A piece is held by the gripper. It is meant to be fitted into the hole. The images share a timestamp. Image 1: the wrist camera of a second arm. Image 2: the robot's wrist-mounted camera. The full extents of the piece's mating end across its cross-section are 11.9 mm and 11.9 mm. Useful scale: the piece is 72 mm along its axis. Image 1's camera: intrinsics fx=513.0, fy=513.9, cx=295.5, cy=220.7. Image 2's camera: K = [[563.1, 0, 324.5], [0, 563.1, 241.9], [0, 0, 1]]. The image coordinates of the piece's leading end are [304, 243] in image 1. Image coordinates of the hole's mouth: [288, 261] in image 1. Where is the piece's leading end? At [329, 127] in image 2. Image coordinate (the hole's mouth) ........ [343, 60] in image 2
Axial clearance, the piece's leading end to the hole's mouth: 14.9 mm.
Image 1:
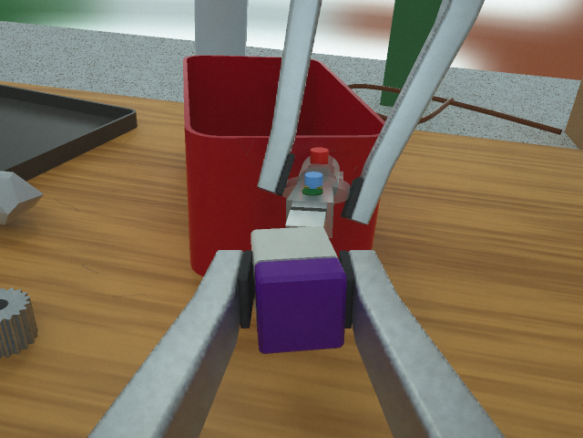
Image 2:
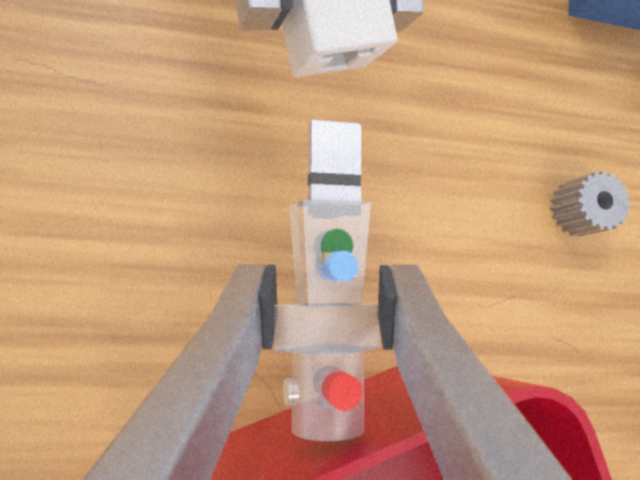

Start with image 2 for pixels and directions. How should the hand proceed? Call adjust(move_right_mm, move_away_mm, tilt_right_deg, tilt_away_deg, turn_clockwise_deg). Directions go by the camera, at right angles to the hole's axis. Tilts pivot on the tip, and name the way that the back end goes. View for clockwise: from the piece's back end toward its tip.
adjust(6.8, 1.1, 12, 8, 0)
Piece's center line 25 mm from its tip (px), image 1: [311, 212]
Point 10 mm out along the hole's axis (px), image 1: [284, 246]
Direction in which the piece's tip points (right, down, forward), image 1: [-0.12, 0.41, -0.91]
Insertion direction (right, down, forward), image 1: [0.13, 0.37, -0.92]
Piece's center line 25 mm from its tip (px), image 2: [328, 230]
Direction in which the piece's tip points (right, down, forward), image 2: [0.00, -1.00, 0.05]
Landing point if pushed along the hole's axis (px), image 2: [315, 65]
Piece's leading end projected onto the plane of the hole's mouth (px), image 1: [311, 264]
